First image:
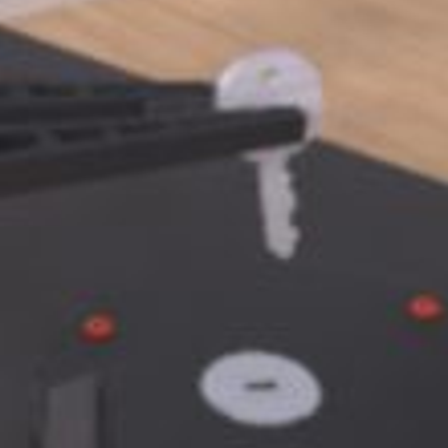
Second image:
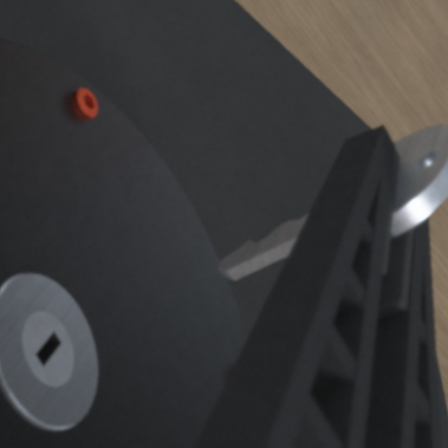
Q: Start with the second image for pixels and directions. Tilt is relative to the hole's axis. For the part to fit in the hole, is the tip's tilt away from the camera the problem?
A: Yes
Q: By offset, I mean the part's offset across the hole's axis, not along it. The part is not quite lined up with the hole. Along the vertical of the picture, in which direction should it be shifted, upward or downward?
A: Downward
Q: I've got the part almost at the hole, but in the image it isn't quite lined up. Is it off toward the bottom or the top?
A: top
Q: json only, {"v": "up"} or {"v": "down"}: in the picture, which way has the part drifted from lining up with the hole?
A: {"v": "up"}
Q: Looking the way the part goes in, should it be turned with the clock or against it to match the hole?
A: With it
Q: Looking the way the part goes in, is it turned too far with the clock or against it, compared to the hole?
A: Against it
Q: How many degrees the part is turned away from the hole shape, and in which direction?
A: 8° counterclockwise
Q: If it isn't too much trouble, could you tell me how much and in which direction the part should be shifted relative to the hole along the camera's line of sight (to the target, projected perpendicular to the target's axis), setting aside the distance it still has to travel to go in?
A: 2.1 mm toward the camera
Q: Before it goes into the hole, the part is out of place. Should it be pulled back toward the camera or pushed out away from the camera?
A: Pulled back
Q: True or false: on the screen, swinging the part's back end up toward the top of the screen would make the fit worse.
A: True
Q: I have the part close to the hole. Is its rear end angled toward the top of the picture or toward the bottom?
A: Top
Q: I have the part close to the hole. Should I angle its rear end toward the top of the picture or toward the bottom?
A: Bottom
